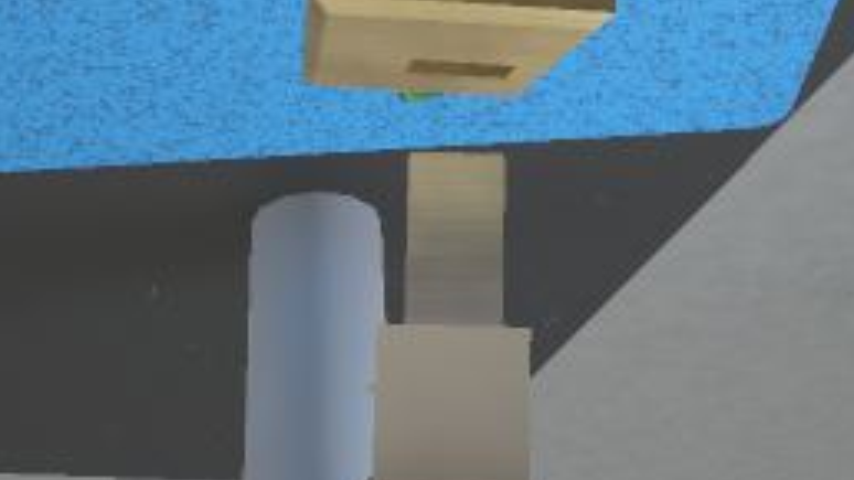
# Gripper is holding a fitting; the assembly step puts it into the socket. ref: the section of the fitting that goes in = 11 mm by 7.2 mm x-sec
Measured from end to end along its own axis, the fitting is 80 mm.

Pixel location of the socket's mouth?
[459, 69]

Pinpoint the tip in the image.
[455, 157]

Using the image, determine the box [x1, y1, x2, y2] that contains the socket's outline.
[404, 59, 517, 78]

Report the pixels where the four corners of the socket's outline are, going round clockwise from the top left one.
[412, 59], [517, 66], [504, 78], [404, 72]

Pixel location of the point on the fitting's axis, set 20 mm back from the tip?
[452, 329]

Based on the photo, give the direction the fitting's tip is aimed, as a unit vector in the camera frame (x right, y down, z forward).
[0.03, -0.98, 0.20]

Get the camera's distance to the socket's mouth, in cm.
13.0 cm

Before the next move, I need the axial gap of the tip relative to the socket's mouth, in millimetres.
8.2

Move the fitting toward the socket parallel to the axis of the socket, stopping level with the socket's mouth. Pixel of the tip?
[458, 89]

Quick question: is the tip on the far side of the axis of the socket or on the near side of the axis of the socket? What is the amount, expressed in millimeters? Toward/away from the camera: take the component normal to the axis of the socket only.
11.9 mm to the far side

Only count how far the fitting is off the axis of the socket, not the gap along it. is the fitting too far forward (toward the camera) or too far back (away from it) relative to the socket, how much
too far back, 11.9 mm

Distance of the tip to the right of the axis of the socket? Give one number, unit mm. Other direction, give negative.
-0.1

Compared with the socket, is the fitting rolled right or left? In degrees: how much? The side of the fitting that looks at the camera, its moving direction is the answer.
7° left
